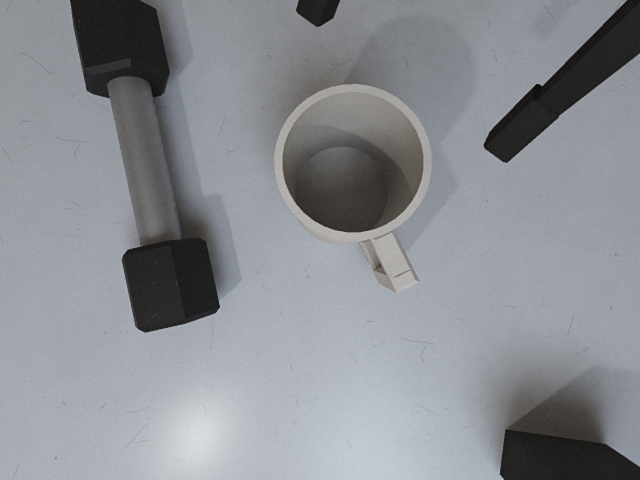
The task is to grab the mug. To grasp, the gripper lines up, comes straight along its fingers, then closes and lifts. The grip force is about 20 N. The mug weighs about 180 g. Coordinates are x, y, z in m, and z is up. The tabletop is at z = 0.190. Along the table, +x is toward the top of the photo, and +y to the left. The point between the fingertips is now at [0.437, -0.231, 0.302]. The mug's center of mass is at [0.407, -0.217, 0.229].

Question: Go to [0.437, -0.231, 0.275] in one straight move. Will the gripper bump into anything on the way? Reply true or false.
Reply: false
